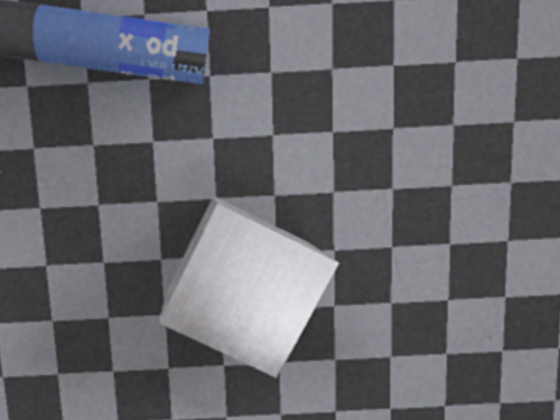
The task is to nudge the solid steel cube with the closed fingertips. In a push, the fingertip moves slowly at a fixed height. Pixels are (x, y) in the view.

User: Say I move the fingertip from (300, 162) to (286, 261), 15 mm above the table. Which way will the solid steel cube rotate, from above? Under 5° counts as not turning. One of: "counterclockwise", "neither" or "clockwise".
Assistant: clockwise
